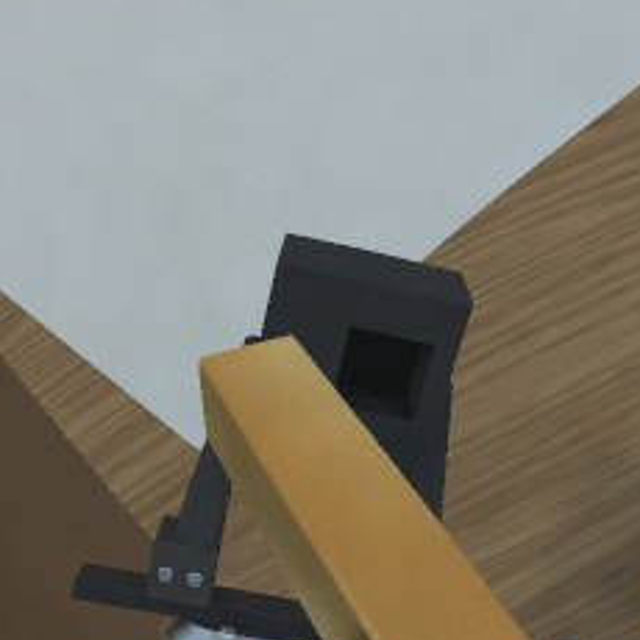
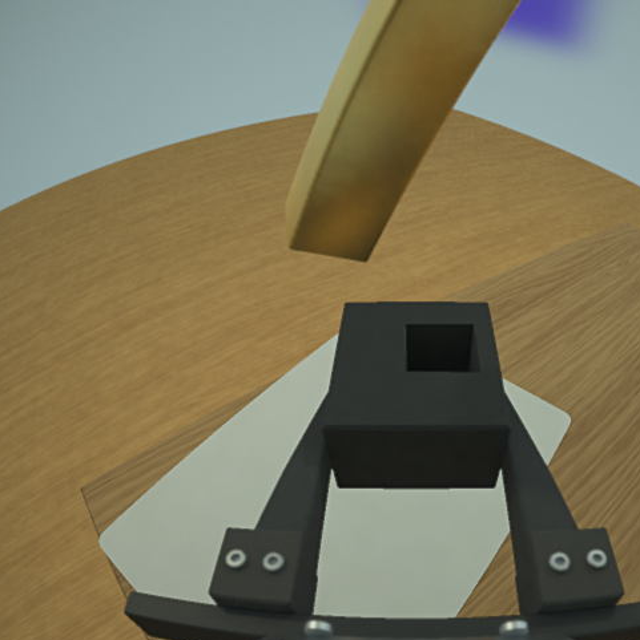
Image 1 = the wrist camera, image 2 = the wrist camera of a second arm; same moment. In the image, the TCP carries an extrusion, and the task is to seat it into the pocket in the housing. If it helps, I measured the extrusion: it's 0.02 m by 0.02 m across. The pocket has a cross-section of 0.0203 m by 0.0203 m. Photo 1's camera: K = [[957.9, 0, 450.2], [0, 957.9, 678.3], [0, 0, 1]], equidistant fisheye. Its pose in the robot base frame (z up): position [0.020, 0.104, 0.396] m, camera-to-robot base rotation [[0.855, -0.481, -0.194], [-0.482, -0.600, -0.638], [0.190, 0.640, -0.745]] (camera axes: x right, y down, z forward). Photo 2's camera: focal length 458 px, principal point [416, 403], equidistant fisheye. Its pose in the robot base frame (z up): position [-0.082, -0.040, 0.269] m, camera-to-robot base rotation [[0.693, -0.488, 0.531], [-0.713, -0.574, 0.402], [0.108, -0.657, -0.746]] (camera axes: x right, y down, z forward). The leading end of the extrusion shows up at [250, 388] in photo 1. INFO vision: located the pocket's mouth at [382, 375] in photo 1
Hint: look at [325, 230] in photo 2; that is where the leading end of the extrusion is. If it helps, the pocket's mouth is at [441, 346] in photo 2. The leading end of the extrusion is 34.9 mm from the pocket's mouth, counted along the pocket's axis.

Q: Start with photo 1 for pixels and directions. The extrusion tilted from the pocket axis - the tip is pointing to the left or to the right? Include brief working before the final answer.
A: Tip at [250, 388]
50 mm back along its center line: [351, 540]
If it were straight, that would be at [219, 509]
The difference has a component of 133.2 px to the right
At about 6.3 px/mm, that's 133.2 / 6.3 = 21.1 mm
Its rear end leans asin(21.1 / 50) = 25° that way, so its tip points to the left
Answer: left

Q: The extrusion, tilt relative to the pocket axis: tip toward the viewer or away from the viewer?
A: toward

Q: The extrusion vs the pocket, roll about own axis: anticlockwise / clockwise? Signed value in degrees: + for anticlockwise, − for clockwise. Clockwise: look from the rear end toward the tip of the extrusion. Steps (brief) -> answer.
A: Across its tip, its midline runs from [202, 400] to [296, 376]
Matched to the pocket, that would run from [202, 389] to [295, 387]
So it's rolled about 15° anticlockwise
Answer: 15

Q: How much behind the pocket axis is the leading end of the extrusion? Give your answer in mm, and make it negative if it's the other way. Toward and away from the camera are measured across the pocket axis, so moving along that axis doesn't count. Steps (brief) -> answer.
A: Photo 1: tip at [250, 388], pocket at [382, 375]
Photo 2: tip at [325, 230], pocket at [441, 346]
Let g be the gap along the axis, d the offset away from photo 1's camera, and s the offset to the right in photo 1
s ≈ -28.2 mm
In photo 1 it looks 0.5 mm out along the axis: 0.36 g + 0.92 d + 0.16 s = 0.5
In photo 2 it looks 27.5 mm out along the axis: 0.75 g - 0.65 d + 0.14 s = 27.5
Solving: g = 34.8 mm, d = -8.2 mm
Answer: -8.2
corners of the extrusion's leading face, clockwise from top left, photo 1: [197, 357], [295, 334], [298, 416], [206, 441]
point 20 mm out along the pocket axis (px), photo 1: [384, 407]
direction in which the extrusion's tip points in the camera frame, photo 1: [-0.47, -0.70, 0.54]
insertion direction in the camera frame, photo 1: [-0.08, -0.63, 0.77]
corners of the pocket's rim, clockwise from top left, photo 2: [405, 323], [473, 324], [480, 372], [404, 372]
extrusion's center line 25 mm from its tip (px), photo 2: [364, 143]
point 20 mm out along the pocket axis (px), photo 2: [444, 287]
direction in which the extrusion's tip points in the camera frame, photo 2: [-0.44, 0.52, 0.73]
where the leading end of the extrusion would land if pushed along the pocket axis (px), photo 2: [340, 337]
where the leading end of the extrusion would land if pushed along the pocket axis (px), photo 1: [265, 333]

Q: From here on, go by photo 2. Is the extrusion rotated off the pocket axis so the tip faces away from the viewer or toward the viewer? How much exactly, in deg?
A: 7 degrees away

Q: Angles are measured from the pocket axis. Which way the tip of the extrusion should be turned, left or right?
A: It should be turned to the right.
